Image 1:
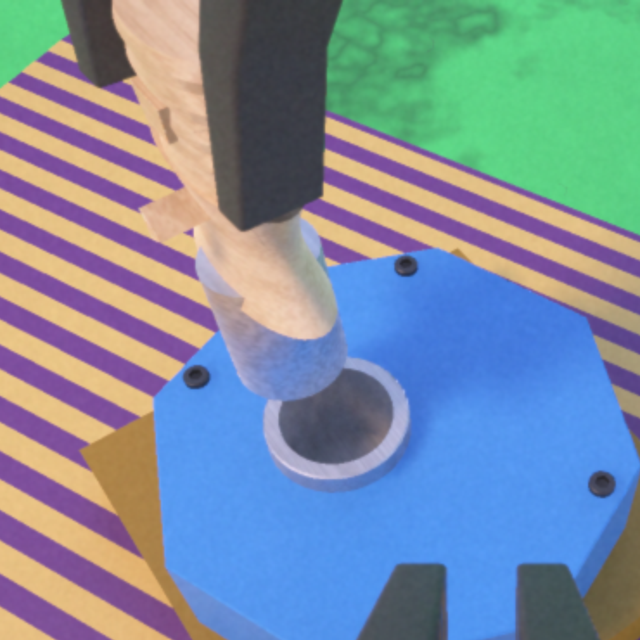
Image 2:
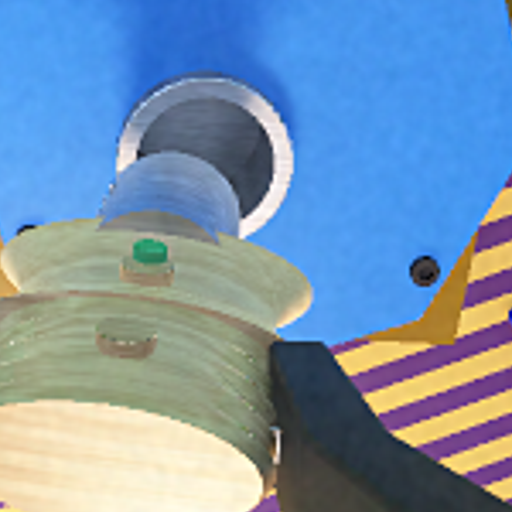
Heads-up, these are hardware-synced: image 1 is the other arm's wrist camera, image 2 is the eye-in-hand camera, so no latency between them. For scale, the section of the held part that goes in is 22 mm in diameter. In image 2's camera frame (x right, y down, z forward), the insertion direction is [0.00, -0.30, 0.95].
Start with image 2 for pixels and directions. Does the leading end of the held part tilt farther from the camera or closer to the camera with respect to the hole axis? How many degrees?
1 degree farther
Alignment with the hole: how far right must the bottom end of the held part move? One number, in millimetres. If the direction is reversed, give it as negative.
6.7
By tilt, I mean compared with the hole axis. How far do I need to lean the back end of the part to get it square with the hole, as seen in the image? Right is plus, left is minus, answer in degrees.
7°
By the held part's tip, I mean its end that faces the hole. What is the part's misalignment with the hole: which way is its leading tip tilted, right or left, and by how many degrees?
Right, 7 degrees
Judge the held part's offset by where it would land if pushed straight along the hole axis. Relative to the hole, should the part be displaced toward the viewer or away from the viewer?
Toward the viewer
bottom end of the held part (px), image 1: x=293, y=359
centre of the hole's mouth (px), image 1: x=336, y=414
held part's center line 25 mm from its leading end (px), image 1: x=262, y=267
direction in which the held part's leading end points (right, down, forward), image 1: [0.06, 0.62, 0.78]
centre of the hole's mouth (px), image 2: x=205, y=165
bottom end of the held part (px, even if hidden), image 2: x=171, y=216
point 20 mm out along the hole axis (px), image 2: x=213, y=203
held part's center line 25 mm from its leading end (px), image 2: x=155, y=277
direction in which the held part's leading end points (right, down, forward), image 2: [0.12, -0.29, 0.95]
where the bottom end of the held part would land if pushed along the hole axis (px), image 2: x=168, y=184
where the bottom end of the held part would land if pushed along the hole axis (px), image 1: x=305, y=404
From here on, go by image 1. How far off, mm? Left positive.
5.8 mm
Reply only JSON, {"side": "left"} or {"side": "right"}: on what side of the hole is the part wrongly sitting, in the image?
{"side": "left"}
